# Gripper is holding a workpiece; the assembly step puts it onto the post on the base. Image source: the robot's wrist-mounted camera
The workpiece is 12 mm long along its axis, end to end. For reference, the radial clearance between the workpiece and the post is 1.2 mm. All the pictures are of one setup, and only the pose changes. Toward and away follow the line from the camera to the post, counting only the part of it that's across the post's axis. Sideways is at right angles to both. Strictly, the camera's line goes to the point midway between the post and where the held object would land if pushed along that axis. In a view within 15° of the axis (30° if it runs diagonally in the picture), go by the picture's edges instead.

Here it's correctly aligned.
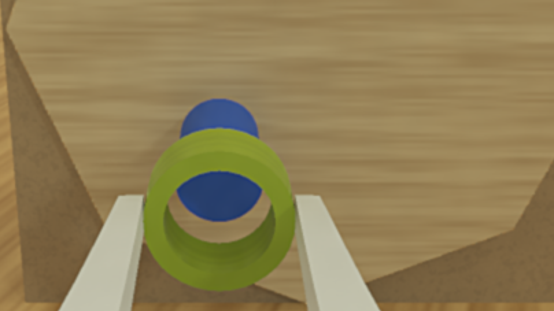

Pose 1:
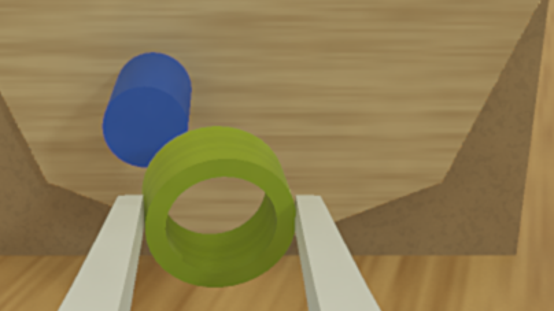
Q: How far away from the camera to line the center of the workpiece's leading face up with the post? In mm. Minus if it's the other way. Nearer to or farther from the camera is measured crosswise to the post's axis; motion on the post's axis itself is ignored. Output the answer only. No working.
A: -5
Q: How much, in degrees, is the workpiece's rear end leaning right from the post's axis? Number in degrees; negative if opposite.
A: 8
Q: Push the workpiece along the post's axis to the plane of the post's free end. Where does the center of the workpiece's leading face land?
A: (213, 158)
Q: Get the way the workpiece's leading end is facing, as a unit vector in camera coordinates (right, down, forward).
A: [-0.12, -0.49, 0.86]

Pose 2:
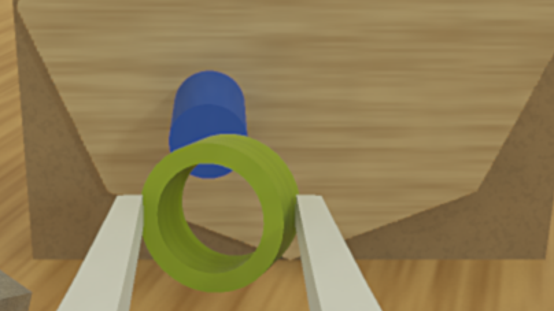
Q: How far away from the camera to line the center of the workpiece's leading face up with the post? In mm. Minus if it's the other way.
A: -1
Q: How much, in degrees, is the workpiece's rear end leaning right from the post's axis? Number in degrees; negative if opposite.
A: -18
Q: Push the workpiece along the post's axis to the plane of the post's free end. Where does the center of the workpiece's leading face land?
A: (229, 148)
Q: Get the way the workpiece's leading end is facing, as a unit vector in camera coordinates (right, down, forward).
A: [0.32, -0.17, 0.93]

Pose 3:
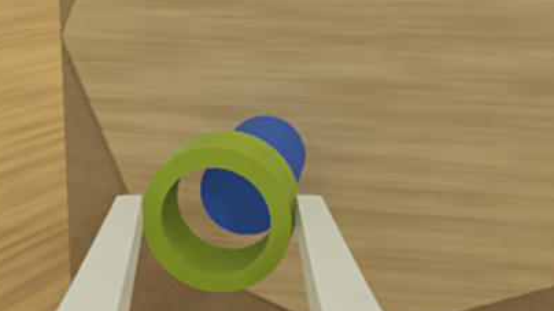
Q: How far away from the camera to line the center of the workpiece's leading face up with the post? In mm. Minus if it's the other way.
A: -2
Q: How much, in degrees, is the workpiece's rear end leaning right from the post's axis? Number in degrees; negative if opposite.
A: 0
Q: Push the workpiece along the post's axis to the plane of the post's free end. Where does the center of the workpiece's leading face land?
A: (230, 196)
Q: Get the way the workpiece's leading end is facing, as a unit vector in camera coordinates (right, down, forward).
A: [0.19, -0.28, 0.94]

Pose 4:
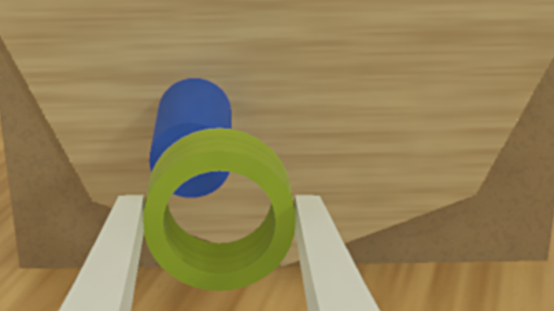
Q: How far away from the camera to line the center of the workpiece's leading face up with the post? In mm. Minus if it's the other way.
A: 3
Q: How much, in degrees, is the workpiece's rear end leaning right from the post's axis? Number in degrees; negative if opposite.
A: 0
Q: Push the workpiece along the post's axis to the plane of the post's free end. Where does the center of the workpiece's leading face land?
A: (220, 150)
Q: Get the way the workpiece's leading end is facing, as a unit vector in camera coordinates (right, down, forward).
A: [0.00, -0.37, 0.93]

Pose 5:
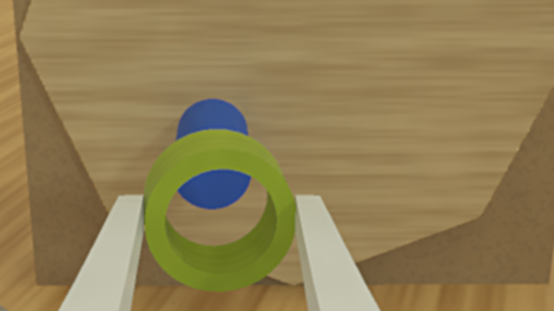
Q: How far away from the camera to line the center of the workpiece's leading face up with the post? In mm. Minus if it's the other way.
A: 6
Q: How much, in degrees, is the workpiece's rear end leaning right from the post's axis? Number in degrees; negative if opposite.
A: 5
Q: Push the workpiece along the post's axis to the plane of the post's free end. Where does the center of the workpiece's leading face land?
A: (215, 146)
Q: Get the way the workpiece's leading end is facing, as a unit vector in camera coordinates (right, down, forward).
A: [-0.09, -0.33, 0.94]

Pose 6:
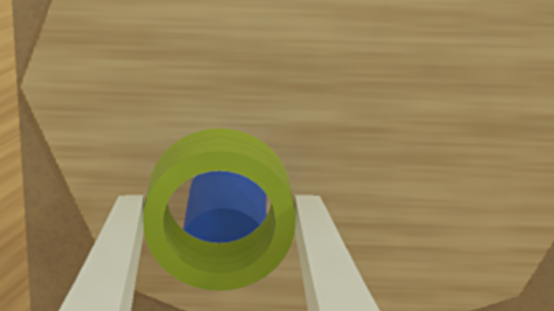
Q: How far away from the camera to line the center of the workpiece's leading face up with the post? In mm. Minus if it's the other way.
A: 13
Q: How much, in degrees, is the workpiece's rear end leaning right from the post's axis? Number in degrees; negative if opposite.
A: 2
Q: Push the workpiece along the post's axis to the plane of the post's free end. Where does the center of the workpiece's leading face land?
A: (220, 187)
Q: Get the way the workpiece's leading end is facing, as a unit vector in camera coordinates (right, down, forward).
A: [0.00, -0.37, 0.93]

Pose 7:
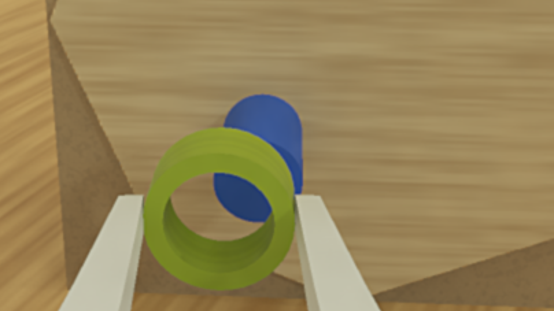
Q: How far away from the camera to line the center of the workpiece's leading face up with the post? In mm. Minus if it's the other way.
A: -1
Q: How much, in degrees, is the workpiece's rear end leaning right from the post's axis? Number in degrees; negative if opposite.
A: 1
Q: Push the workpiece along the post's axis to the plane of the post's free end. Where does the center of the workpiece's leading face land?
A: (224, 183)
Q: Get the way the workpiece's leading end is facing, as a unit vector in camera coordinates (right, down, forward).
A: [0.06, -0.40, 0.92]
